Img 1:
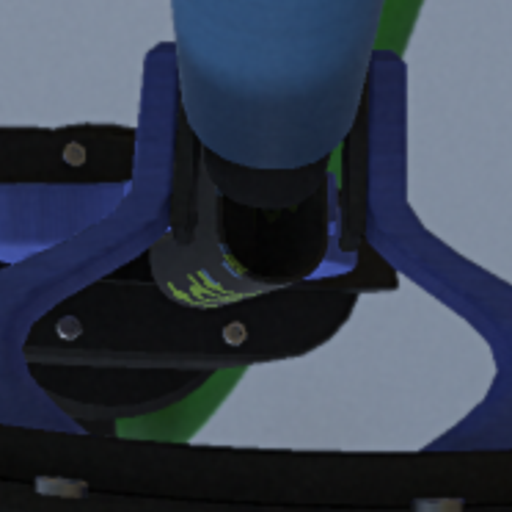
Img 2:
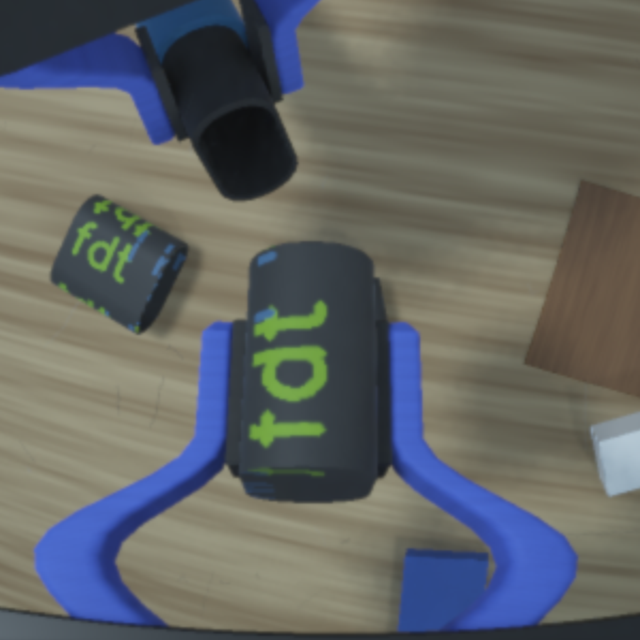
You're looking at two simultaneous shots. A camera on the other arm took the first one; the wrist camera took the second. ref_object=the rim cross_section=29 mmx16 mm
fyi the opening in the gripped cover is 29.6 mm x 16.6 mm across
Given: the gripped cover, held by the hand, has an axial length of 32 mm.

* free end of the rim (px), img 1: [275, 102]
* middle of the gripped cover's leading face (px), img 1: [273, 183]
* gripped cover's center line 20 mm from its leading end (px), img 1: [225, 208]
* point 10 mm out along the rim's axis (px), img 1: [273, 130]
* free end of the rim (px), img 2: [247, 153]
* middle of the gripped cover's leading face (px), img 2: [311, 285]
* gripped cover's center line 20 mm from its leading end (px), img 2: [309, 407]
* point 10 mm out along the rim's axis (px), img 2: [266, 196]
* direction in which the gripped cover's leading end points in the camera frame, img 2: [0.05, -0.82, 0.56]
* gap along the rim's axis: 30 mm
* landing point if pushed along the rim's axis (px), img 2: [249, 148]
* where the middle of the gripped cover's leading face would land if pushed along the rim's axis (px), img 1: [279, 111]

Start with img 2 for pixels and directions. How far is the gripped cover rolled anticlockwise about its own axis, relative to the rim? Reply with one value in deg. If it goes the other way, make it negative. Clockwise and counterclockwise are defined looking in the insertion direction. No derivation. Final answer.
-12

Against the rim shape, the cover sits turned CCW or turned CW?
CW

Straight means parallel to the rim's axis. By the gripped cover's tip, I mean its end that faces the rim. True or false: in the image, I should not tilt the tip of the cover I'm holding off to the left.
False

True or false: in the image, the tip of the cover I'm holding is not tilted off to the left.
True

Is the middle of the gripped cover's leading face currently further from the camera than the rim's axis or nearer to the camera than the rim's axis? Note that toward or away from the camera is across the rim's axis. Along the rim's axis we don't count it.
nearer

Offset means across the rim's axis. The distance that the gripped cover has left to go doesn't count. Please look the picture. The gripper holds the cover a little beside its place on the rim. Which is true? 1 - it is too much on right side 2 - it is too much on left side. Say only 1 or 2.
1

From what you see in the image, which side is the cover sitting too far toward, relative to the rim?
The right

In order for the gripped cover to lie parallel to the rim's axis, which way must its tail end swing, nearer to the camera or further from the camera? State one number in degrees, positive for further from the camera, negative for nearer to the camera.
-2

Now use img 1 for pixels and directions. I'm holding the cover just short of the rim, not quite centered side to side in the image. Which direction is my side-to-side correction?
Leftward.

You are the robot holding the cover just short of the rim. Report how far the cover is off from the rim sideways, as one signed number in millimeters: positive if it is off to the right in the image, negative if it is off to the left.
+1 mm
